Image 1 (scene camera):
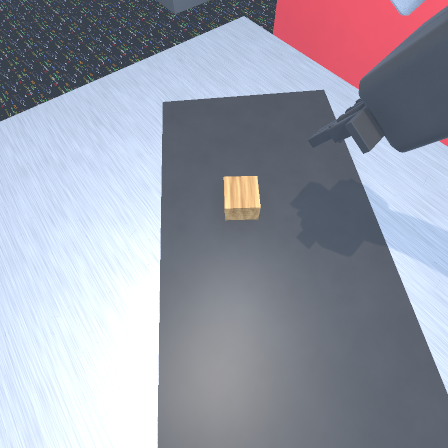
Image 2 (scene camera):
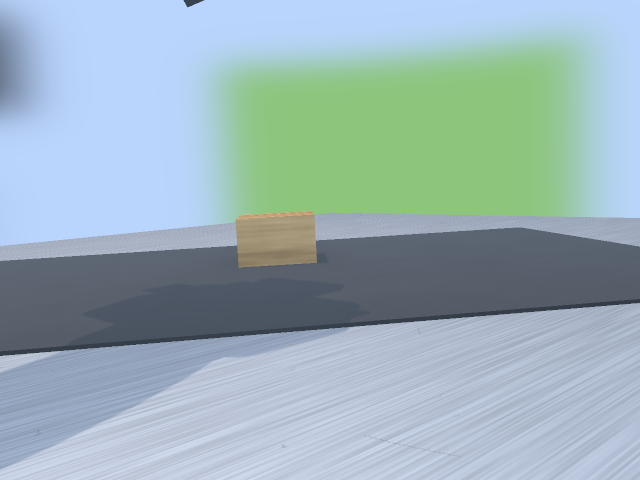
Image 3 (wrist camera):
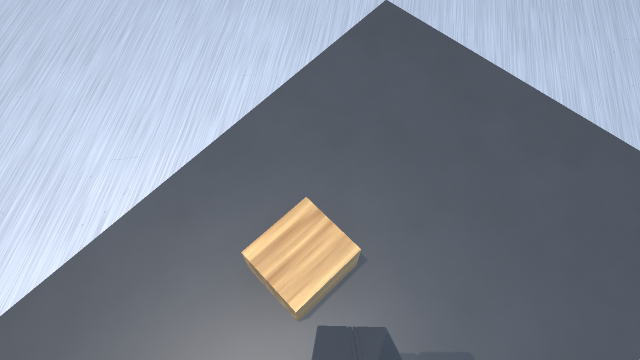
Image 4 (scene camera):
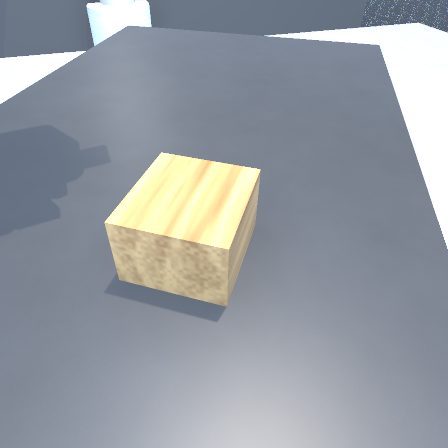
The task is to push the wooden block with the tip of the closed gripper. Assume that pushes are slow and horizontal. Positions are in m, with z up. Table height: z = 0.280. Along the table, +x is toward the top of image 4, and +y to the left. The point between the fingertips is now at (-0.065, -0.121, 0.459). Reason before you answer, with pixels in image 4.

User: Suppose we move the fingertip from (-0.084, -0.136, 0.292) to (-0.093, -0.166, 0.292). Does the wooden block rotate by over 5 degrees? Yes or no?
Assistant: Center of mass: (191, 223)
Path: (126, 188) to (178, 199)
Looking along the push, its line passes 0.023 m left of the center of mass.
Pushing on the left turns it clockwise.
Answer: Yes
